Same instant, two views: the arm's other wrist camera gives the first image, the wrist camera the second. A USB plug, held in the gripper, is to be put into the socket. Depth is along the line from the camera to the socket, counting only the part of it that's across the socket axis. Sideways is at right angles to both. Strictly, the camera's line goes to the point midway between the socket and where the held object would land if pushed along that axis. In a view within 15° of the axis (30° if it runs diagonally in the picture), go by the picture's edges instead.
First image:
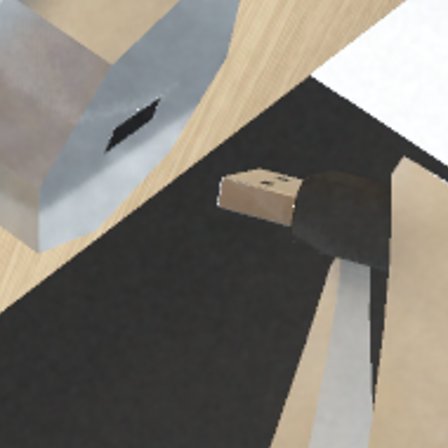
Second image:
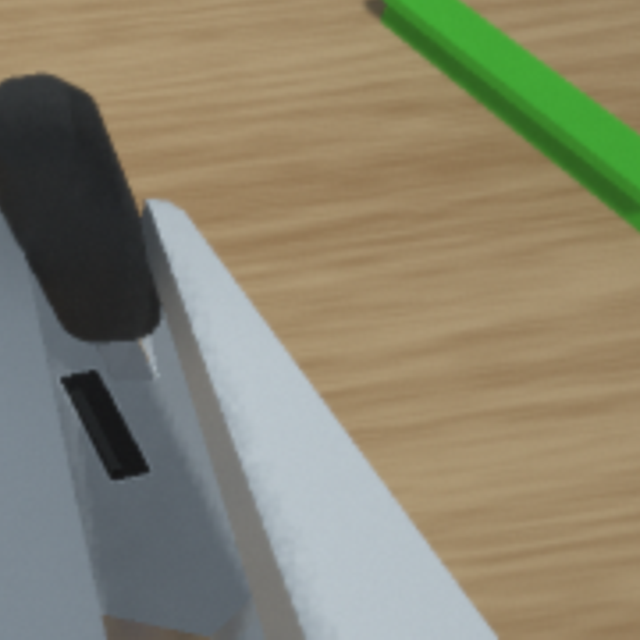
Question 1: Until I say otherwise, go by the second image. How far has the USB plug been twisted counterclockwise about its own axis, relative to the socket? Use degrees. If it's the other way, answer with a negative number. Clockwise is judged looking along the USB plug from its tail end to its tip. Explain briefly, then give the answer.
Across its tip, its midline runs from (104, 326) to (148, 324)
Matched to the socket, that would run from (107, 333) to (145, 317)
So it's rolled about 20° clockwise
So: -20
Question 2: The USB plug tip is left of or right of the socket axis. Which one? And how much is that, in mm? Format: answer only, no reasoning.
Left, 1.1 mm
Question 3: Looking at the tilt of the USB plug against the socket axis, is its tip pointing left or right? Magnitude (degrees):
Right, 16 deg
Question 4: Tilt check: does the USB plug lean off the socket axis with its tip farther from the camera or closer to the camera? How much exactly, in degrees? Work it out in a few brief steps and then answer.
Tip at (126, 325)
30 mm back along its center line: (64, 191)
If it were straight, that would be at (185, 150)
The difference has a component of 67.1 px closer to the camera
At about 7.97 px/mm, that's 67.1 / 7.97 = 8.4 mm
Its tail end leans asin(8.4 / 30) = 16° that way, so its tip points farther from the camera
So: Farther, 16 deg
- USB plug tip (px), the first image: (237, 187)
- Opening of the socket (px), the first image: (133, 123)
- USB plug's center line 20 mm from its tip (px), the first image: (362, 219)
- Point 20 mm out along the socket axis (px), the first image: (243, 199)
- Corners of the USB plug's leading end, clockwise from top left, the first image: (221, 176), (258, 168), (253, 196), (216, 207)
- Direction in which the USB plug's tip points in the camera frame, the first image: [-0.92, -0.20, 0.32]
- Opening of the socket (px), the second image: (103, 423)
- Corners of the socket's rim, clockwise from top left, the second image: (58, 377), (97, 369), (152, 473), (110, 482)
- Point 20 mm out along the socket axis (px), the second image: (136, 328)
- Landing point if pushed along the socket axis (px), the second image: (97, 410)
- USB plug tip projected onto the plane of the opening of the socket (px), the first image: (139, 119)
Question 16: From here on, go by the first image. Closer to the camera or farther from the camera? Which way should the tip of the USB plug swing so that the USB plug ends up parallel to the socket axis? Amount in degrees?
Closer, 16 deg
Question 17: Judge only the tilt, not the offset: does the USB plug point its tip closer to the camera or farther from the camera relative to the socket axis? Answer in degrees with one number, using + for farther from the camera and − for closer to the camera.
16
